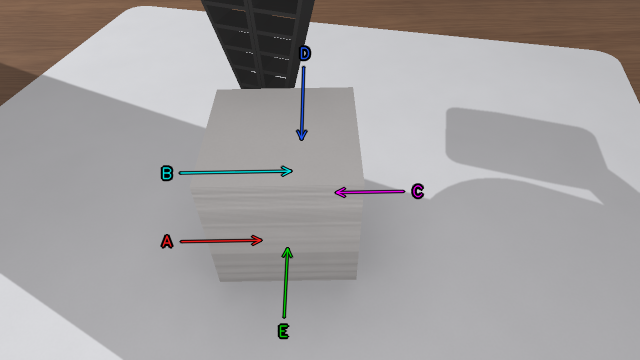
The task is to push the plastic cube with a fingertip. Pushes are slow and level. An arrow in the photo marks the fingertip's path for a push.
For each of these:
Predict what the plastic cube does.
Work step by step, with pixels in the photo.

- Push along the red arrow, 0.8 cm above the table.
Center of mass: (286, 184)
Path: (181, 241) to (260, 240)
Looking along the push, its line passes 1.3 cm right of the center of mass.
Pushing on the right turns it counterclockwise.
Answer: It slides, and turns counterclockwise by about 25° (seen from above).
